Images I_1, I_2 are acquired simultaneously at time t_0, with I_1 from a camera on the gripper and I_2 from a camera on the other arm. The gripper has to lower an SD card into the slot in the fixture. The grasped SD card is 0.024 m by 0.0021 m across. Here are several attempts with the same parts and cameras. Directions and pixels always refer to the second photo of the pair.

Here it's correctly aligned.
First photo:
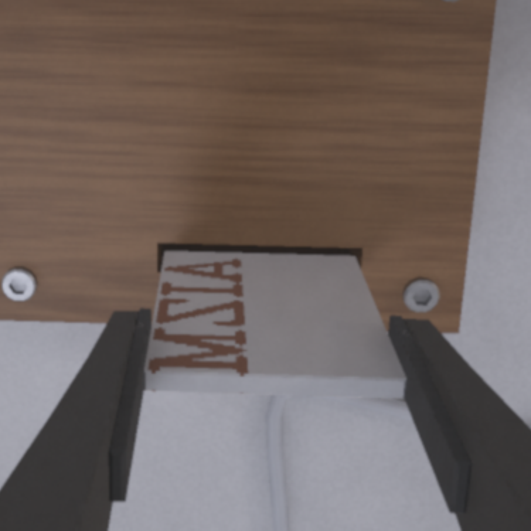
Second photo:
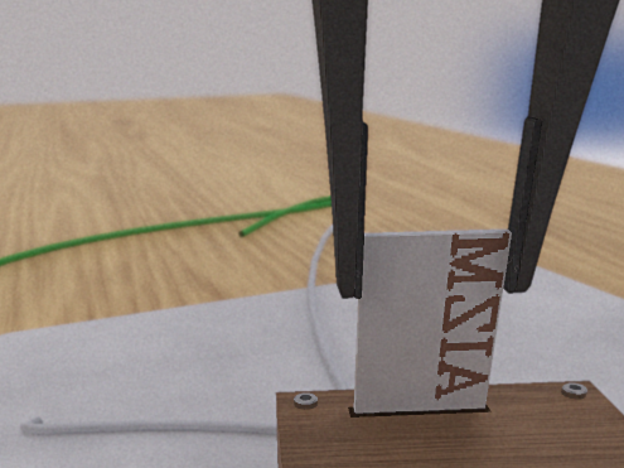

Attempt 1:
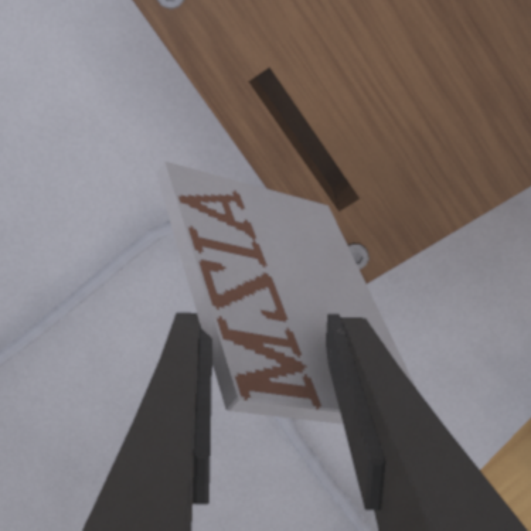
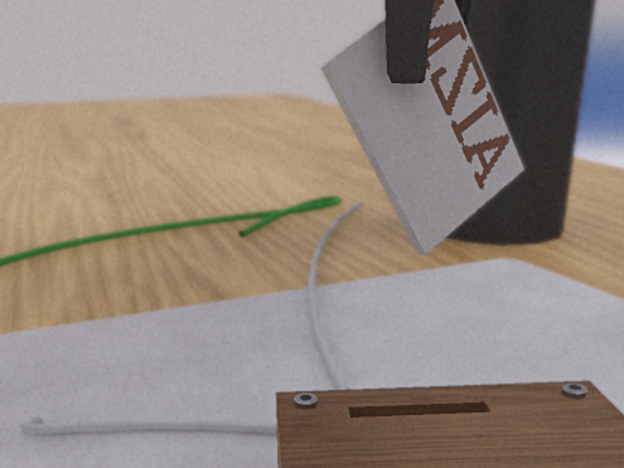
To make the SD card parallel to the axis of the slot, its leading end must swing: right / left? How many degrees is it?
left, 30.1 deg
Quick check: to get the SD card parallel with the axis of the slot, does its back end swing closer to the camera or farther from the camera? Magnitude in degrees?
farther, 8.3 deg
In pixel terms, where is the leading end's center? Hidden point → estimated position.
(472, 212)
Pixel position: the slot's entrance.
(419, 409)
